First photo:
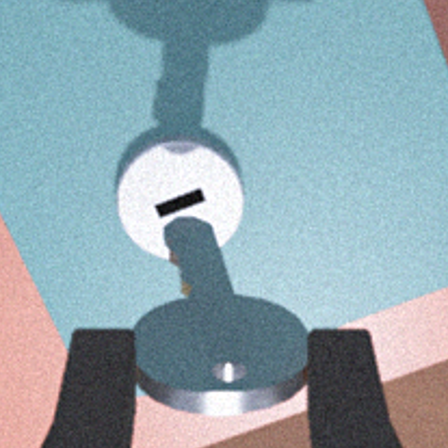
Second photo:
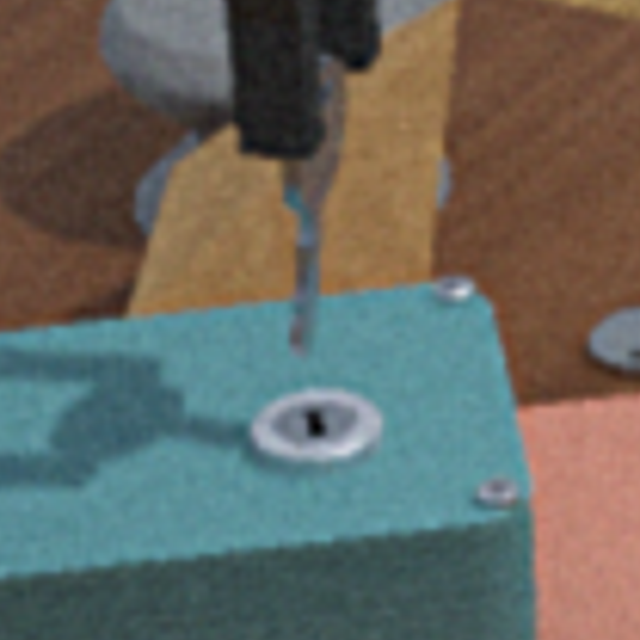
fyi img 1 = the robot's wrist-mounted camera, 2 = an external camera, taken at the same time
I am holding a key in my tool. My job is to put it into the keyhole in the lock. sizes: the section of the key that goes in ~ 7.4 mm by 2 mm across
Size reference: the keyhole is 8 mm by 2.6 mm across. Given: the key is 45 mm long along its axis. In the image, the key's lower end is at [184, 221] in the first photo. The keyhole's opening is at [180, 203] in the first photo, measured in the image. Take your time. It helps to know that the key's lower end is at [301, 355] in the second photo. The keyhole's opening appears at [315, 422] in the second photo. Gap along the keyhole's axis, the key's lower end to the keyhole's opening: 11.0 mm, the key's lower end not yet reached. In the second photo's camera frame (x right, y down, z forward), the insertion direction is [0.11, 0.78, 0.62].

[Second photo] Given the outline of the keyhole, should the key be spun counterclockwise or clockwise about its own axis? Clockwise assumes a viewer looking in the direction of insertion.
Counterclockwise

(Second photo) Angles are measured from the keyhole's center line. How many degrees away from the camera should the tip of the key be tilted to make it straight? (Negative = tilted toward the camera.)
7°

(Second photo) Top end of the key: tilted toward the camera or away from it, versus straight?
Away

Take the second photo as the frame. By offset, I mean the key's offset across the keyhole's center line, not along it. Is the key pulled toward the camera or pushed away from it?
pushed

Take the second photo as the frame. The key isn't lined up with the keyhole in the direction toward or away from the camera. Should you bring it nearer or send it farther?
Nearer

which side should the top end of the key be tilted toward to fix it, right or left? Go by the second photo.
left

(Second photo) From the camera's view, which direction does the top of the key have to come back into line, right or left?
Left

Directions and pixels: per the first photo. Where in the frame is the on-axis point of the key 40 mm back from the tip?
[227, 376]

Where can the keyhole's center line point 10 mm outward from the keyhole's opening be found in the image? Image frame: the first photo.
[178, 228]

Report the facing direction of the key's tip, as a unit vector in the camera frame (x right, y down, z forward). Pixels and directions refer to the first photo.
[-0.15, -0.37, 0.92]

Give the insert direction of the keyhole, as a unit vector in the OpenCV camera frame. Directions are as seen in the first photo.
[0.00, -0.29, 0.96]

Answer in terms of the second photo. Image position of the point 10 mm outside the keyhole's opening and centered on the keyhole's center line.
[310, 365]

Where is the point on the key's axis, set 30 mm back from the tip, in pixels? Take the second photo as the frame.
[312, 164]

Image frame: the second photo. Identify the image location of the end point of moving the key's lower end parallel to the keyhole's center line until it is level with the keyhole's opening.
[307, 418]

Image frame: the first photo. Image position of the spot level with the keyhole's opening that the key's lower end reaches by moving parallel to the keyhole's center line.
[185, 193]
